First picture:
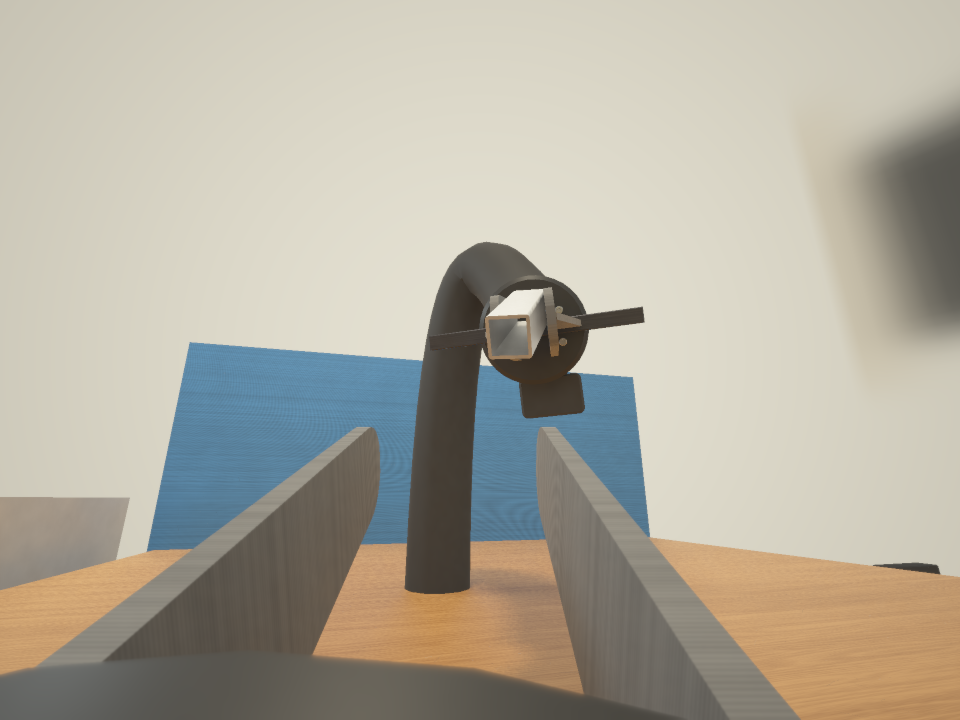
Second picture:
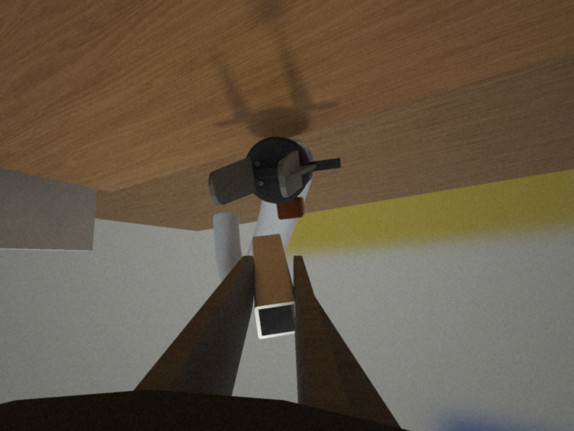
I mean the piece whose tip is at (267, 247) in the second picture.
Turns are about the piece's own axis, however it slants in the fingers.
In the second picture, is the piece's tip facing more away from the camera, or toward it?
Away

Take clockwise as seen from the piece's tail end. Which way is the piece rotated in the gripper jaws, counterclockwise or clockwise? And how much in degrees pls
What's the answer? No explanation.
Counterclockwise, 4°

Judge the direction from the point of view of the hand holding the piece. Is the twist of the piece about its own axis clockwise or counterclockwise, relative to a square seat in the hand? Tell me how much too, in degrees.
Counterclockwise, 4°

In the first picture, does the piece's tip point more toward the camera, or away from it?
Toward
